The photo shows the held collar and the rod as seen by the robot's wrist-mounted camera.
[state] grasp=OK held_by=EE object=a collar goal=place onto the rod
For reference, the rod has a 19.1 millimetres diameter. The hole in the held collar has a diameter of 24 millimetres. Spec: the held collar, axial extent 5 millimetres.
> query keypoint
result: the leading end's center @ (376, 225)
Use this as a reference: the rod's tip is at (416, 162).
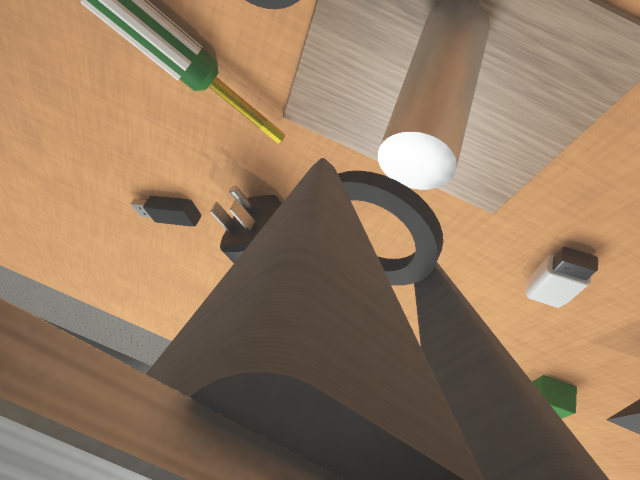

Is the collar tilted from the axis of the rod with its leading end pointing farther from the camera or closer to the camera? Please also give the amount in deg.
5° farther
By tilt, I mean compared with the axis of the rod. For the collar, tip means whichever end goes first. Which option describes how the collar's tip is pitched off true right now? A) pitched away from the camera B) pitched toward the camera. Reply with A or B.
A
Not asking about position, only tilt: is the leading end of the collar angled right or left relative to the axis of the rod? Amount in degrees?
9° right
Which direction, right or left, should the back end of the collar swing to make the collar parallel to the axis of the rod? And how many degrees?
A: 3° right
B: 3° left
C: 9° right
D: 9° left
C
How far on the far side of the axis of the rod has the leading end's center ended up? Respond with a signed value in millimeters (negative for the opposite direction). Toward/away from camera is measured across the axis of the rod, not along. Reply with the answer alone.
15
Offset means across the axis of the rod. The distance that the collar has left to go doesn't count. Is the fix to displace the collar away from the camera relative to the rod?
No
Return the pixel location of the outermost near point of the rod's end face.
(426, 133)
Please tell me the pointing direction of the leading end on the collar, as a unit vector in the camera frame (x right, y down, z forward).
[0.45, -0.68, 0.58]
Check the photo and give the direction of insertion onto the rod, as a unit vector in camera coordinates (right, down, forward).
[0.31, -0.79, 0.53]
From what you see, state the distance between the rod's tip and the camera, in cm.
12.3 cm
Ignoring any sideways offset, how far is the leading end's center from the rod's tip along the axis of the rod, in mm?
11 mm
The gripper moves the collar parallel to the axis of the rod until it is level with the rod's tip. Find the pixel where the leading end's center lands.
(387, 194)
